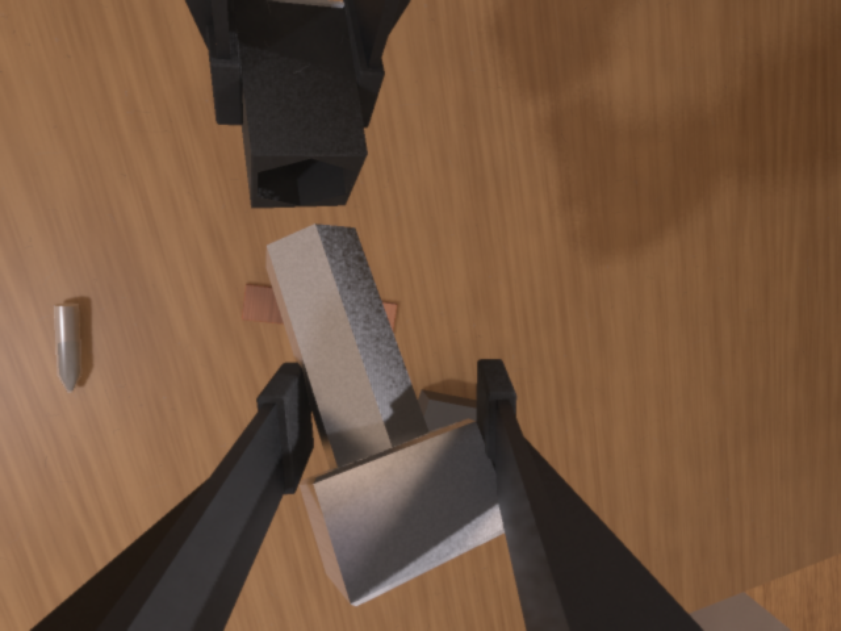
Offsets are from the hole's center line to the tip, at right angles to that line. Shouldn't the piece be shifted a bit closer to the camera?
Yes
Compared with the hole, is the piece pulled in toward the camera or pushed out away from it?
Pushed out
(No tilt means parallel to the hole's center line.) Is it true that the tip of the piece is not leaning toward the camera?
Yes
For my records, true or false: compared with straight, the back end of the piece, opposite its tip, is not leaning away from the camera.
True
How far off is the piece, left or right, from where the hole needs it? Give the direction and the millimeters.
1.0 mm left
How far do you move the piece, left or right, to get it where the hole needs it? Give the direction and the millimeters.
1.0 mm right
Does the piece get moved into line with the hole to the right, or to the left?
right
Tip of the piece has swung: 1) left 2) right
1
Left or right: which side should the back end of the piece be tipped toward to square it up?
Left
